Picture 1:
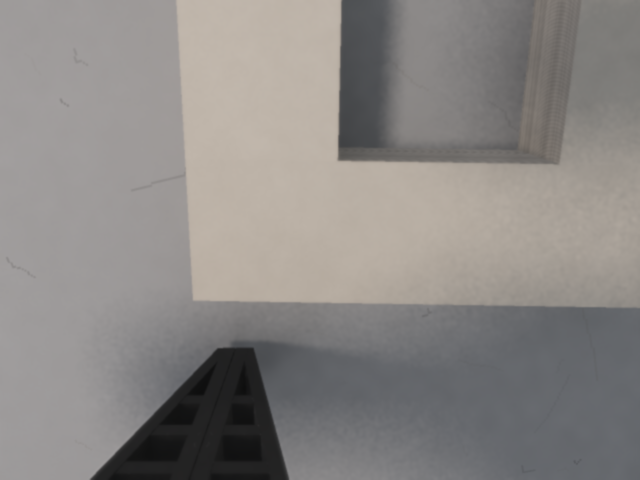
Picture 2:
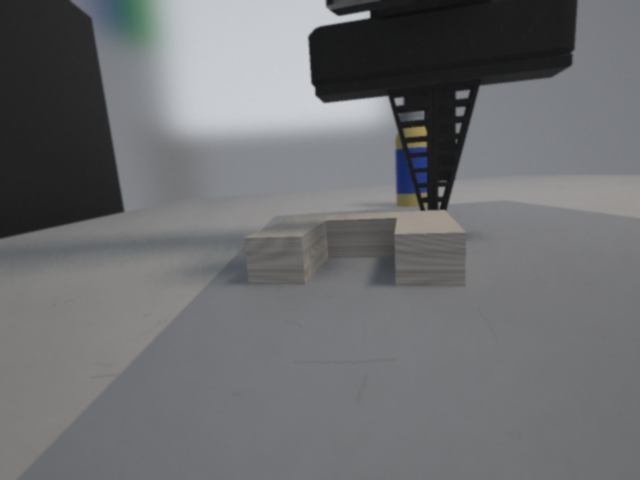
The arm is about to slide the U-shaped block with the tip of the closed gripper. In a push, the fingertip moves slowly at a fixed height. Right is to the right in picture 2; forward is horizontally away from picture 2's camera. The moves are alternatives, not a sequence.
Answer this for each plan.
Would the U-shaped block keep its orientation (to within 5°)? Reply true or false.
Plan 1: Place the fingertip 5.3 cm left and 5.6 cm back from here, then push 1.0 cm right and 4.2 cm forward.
true
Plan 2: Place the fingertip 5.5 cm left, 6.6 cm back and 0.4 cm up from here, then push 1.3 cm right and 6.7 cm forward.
true
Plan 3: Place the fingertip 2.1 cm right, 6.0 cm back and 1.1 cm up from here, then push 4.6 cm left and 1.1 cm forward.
true
